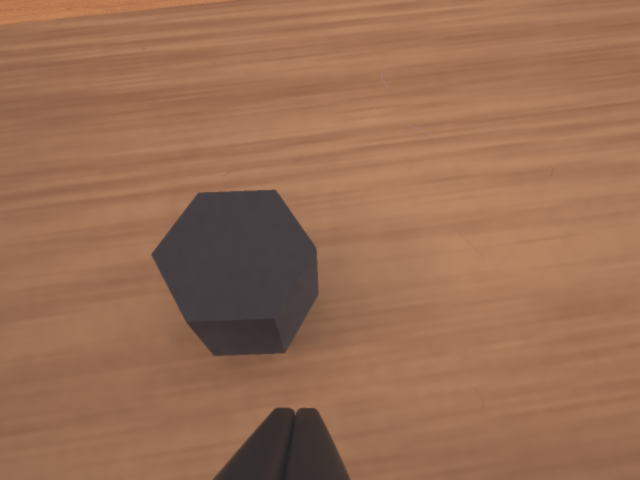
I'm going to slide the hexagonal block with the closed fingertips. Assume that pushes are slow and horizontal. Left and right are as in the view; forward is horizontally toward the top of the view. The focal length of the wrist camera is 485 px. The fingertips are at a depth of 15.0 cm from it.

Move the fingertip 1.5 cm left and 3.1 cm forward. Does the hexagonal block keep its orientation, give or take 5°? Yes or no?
Yes

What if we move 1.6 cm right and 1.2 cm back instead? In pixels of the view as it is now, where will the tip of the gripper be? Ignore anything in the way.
(349, 464)
